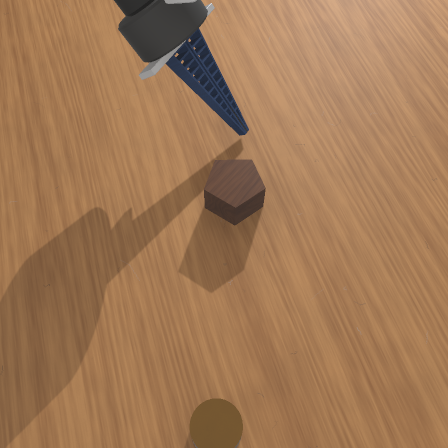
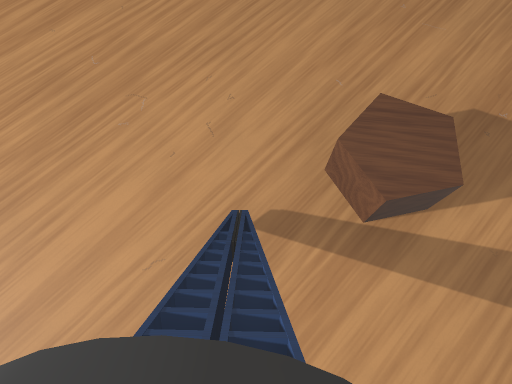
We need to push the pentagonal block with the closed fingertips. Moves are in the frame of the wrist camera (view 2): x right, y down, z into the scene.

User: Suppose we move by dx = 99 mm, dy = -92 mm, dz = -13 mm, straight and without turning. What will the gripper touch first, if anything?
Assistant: The pentagonal block

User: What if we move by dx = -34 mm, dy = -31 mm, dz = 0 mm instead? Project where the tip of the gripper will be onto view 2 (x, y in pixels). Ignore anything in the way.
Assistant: (172, 158)

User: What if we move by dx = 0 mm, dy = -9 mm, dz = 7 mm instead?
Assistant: (240, 200)

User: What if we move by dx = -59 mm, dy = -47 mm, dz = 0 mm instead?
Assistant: (124, 126)

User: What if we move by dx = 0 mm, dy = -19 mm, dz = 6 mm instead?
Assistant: (240, 181)

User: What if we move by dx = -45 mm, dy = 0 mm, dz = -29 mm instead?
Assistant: (127, 224)

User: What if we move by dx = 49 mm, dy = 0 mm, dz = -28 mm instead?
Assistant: (352, 225)

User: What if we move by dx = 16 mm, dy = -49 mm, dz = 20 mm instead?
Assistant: (270, 130)
